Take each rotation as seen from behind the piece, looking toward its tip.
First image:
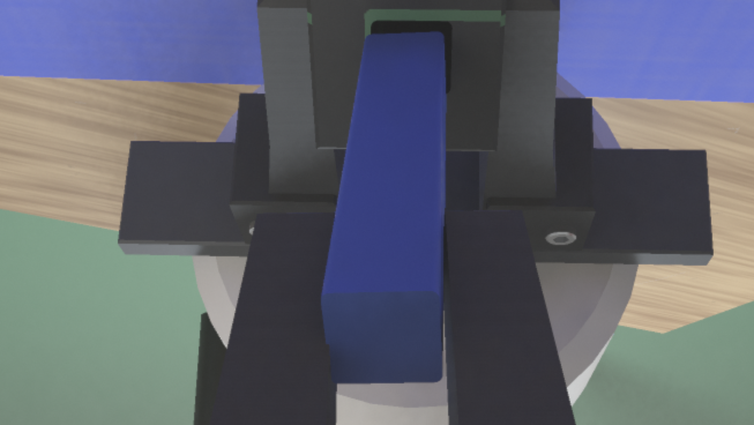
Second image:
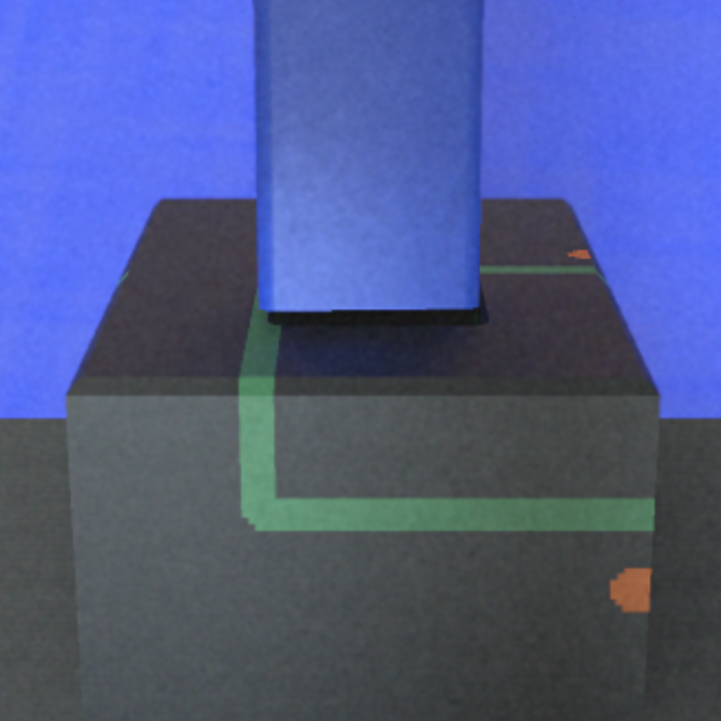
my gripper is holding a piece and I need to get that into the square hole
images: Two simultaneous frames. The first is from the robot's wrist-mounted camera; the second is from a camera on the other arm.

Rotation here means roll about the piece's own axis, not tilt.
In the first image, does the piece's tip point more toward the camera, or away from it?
Away

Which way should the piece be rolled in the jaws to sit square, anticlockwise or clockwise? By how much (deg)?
3° clockwise

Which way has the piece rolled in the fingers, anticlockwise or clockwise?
Anticlockwise
